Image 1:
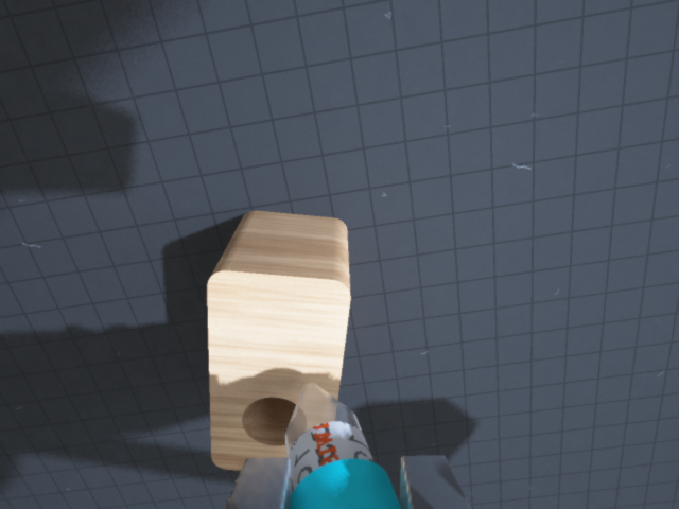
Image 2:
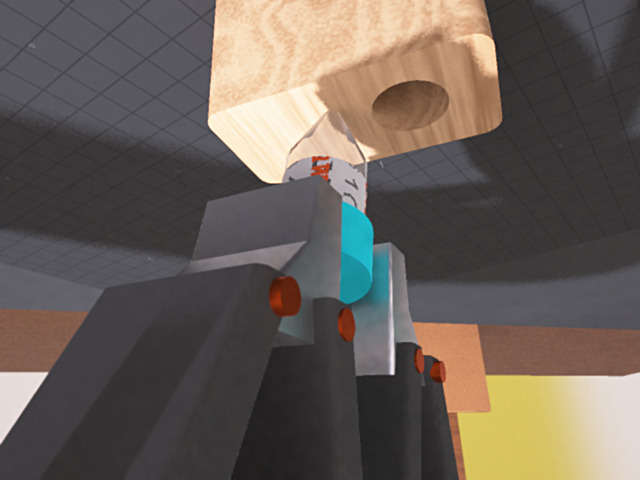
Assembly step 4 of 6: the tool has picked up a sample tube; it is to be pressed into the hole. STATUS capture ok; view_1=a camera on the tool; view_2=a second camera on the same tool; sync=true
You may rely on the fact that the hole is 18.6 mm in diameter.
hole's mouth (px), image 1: (274, 422)
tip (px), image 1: (310, 389)
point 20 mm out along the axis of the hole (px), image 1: (264, 483)
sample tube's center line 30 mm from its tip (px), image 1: (336, 484)
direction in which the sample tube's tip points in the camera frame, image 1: [-0.24, -0.39, 0.89]
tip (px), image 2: (332, 117)
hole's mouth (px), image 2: (410, 107)
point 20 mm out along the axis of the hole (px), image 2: (419, 179)
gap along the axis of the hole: 4.2 mm
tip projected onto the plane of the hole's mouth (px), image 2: (331, 102)
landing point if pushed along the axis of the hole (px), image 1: (311, 378)
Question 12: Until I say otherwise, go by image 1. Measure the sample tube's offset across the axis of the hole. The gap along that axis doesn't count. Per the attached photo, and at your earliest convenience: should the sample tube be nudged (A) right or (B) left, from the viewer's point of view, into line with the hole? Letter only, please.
B
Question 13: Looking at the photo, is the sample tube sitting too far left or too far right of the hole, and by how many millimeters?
Too far right, 8.5 mm
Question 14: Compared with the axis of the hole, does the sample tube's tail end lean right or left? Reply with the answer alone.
right
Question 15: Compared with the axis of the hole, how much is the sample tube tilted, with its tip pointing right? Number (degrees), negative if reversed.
-13
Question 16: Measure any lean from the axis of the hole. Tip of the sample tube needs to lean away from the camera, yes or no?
No
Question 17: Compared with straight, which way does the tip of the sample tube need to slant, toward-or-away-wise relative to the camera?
Toward the camera
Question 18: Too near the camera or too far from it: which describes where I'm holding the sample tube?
Too near the camera.
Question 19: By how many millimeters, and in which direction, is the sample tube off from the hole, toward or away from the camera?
17.1 mm toward the camera
